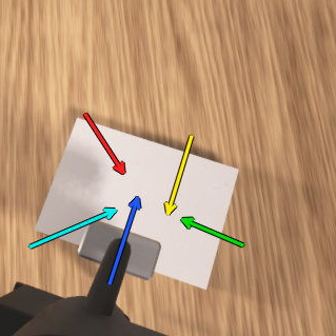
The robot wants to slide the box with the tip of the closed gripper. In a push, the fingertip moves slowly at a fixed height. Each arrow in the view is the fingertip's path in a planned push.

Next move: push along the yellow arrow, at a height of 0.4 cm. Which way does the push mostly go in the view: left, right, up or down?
down

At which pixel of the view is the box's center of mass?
[138, 200]

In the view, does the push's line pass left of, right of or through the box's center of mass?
Right of it

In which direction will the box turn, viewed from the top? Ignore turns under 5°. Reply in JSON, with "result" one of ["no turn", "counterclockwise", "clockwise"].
{"result": "clockwise"}
